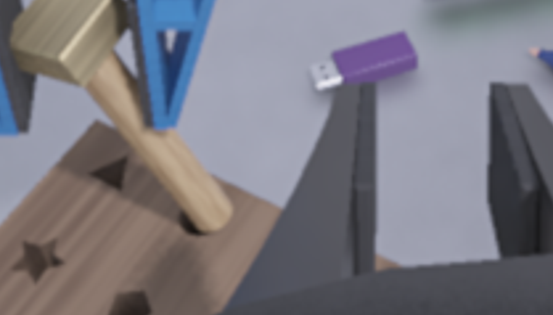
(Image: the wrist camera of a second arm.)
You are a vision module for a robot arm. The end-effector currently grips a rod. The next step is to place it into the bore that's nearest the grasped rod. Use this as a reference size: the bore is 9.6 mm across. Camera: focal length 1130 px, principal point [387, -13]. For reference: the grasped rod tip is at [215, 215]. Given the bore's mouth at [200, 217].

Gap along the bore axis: 3.4 mm
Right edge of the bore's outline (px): [221, 211]
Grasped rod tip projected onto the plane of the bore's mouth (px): [216, 224]
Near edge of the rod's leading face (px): [217, 228]
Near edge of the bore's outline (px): [204, 235]
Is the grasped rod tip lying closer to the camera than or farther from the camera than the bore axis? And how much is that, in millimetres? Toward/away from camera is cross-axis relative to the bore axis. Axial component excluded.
Closer, 2.8 mm
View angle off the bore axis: 34 degrees
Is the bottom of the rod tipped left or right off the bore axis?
Right
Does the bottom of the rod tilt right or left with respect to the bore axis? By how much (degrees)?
Right, 17 degrees
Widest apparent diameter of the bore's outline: 45 px
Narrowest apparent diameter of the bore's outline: 36 px
